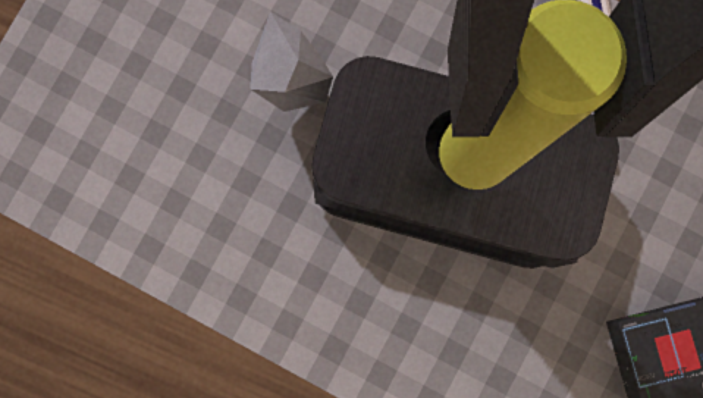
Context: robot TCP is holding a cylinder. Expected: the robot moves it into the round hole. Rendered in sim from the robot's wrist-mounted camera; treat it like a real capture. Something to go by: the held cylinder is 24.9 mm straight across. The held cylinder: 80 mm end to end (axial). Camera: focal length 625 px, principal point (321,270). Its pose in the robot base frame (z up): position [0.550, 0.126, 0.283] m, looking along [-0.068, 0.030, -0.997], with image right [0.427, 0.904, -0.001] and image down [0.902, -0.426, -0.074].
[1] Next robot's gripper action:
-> Move the cylinder 9.9 mm up in the image. Then guide it straight in.
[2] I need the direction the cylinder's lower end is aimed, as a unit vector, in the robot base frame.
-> [0.00, 0.00, -1.00]
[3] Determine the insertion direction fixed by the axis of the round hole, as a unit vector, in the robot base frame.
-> [0.00, 0.00, -1.00]
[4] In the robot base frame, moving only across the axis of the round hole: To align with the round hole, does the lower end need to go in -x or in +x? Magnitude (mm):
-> -x, 9.0 mm
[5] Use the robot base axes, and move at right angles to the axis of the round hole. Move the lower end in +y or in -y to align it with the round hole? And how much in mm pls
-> +y, 4.2 mm
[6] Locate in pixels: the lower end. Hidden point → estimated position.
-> (475,153)
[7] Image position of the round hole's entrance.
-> (460,143)
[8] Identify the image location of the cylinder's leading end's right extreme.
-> (506,153)
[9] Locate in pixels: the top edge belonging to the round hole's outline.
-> (459,108)
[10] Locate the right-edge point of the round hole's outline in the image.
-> (495,143)
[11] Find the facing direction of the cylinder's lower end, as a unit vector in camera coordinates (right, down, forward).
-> [0.00, 0.07, 1.00]
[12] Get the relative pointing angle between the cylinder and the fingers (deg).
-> 10°
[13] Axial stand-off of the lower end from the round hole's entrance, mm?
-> 21.8 mm
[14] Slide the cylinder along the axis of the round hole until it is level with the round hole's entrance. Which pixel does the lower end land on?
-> (461,169)
